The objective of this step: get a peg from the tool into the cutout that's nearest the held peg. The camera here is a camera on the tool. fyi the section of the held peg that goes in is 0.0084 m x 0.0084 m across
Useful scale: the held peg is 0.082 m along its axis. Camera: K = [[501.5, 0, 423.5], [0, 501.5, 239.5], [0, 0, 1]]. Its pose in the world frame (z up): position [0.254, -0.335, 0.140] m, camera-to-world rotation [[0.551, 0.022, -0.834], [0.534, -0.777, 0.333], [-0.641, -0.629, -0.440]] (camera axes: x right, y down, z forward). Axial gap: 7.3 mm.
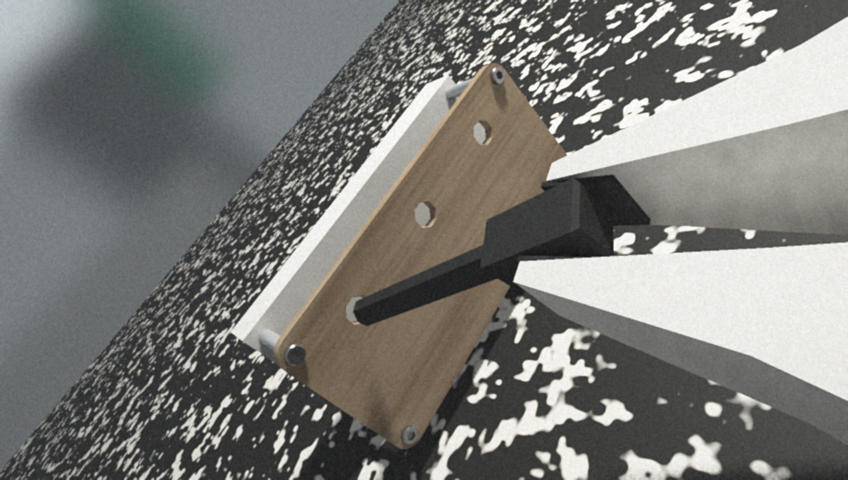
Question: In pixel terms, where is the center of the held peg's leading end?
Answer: (365, 311)
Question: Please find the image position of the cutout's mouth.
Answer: (358, 309)
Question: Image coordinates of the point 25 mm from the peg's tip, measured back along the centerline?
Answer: (414, 291)
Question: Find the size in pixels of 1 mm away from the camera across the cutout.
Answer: 2.8
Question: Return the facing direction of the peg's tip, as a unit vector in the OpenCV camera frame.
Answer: [-0.62, 0.32, 0.72]
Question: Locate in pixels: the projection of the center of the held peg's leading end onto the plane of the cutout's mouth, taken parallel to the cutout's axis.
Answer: (355, 308)
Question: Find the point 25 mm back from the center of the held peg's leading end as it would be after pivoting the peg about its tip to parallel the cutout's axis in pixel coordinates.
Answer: (408, 324)
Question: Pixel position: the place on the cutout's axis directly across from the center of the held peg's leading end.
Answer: (369, 313)
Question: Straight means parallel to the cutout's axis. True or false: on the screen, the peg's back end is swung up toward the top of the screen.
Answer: True
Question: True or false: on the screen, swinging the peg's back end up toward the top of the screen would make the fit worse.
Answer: True
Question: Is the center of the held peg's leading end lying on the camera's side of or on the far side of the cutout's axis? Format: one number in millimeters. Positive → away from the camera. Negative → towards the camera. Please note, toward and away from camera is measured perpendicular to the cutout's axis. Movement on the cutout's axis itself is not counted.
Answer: -1
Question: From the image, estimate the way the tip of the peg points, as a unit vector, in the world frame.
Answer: [-0.93, -0.34, -0.12]
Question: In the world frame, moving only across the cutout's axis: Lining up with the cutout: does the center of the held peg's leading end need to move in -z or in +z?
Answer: -z
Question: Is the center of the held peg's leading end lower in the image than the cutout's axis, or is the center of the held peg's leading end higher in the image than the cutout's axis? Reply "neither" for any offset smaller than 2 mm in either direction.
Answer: neither
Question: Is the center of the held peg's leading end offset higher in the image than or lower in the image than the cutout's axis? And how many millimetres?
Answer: 0 mm
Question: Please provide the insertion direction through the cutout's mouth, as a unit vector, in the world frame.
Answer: [-1.00, 0.00, 0.00]
